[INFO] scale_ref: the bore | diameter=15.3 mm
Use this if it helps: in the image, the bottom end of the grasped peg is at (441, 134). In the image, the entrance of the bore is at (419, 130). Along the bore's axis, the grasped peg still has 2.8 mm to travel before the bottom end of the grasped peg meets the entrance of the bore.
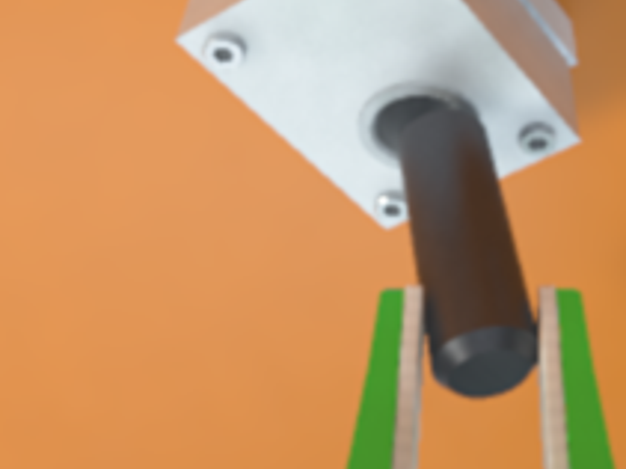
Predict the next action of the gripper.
Swing the grasped peg's tail end 9° left, pivoting on its tip. Shift the grasped peg 4 mm left and 2 mm away from the camera. Then slide it straight in.
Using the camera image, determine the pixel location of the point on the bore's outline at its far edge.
(419, 161)
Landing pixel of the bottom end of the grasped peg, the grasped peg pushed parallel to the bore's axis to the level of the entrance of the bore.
(441, 122)
